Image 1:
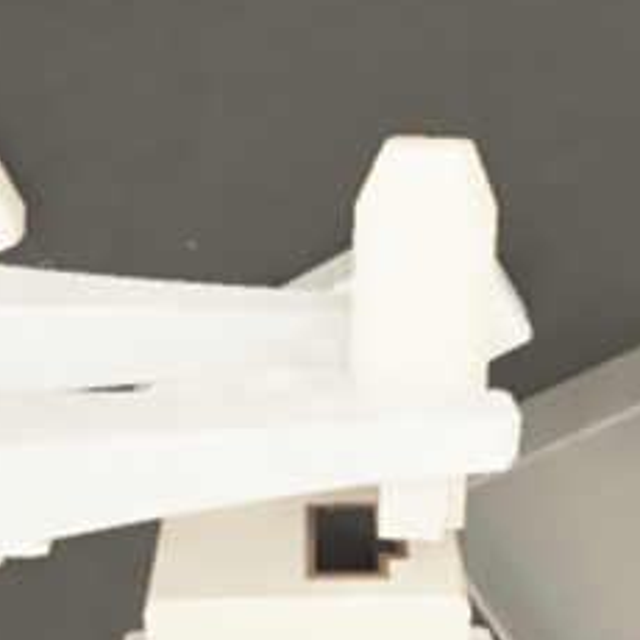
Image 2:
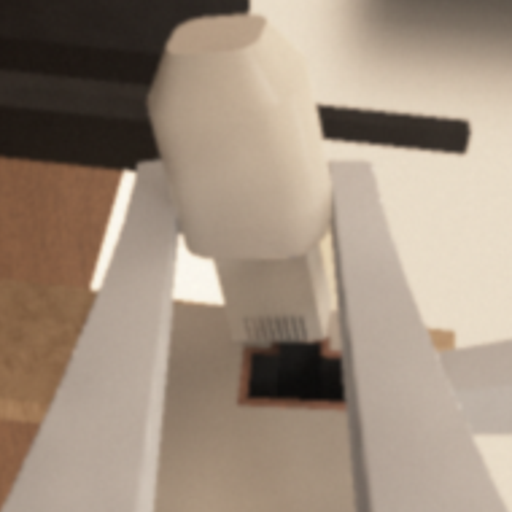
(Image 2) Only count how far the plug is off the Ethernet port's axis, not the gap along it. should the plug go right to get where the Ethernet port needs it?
yes
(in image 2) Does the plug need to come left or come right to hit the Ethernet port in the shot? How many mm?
Right, 2 mm
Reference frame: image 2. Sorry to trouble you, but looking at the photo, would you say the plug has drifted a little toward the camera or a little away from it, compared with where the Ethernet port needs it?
away
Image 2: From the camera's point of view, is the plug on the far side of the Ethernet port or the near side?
The far side
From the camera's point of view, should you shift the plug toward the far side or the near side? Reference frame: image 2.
The near side
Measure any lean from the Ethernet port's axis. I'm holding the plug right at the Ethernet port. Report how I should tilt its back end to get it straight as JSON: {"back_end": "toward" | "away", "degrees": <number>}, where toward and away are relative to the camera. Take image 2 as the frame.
{"back_end": "toward", "degrees": 2}
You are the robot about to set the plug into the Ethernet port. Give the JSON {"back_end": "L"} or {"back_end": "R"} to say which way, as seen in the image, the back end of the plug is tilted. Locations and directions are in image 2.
{"back_end": "L"}
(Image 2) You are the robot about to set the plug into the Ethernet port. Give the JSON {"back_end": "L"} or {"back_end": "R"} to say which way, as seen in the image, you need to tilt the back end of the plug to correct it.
{"back_end": "R"}
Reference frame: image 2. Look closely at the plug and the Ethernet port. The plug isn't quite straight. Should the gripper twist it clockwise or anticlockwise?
anticlockwise
